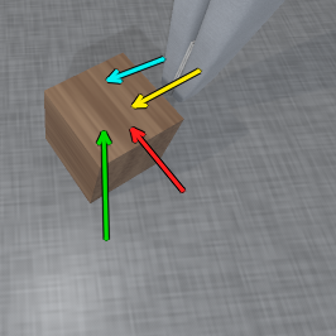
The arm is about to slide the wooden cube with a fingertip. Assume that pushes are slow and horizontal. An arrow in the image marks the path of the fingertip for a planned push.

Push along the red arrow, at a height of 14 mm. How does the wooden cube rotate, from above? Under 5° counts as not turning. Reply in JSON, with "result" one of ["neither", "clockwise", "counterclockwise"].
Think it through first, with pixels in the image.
The push goes from (182, 190) to (132, 129).
In the image, it goes mostly up.
The center of mass is at (106, 129). Projected to the push's height, it's at (104, 138).
The push's line passes right of the center of mass.
Pushing up, right of the center of mass, turns it counterclockwise.
Answer: {"result": "counterclockwise"}
